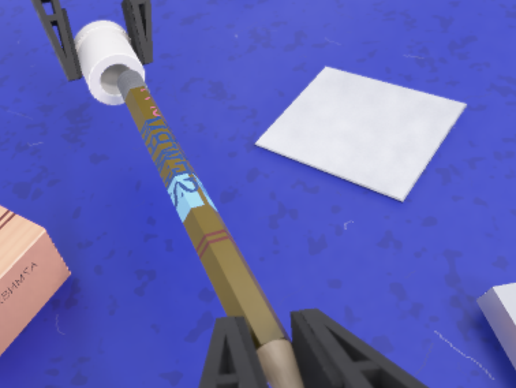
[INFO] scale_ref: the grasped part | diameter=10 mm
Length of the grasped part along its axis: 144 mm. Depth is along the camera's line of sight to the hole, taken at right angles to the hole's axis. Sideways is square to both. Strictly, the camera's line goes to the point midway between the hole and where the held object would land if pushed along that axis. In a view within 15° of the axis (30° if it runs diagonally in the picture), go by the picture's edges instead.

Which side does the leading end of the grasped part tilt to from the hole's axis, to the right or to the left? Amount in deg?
0 deg
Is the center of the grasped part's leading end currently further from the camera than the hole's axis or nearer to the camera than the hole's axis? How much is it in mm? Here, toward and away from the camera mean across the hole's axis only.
2.6 mm nearer
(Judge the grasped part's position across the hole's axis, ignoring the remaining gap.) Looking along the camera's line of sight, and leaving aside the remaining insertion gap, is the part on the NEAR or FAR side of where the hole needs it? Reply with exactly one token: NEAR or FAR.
NEAR
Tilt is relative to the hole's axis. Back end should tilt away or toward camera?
away
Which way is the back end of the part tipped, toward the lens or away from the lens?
Toward the lens
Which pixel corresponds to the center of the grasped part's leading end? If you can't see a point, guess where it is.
(129, 80)
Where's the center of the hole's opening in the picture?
(117, 80)
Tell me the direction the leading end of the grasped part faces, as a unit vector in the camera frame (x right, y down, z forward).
[-0.29, -0.55, 0.78]
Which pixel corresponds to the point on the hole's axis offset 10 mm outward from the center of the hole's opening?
(123, 92)
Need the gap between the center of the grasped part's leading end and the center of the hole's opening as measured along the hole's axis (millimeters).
8.6
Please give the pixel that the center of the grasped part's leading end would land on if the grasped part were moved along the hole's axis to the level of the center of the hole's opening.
(123, 70)
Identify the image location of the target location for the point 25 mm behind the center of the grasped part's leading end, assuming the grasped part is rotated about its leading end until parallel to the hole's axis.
(147, 114)
